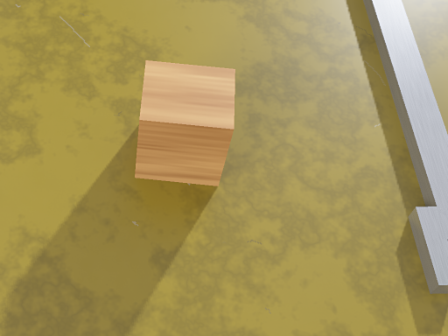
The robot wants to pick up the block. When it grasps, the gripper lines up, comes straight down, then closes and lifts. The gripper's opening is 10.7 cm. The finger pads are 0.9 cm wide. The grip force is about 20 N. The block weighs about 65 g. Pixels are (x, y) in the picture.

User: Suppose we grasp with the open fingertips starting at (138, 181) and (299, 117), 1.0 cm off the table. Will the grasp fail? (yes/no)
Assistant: yes
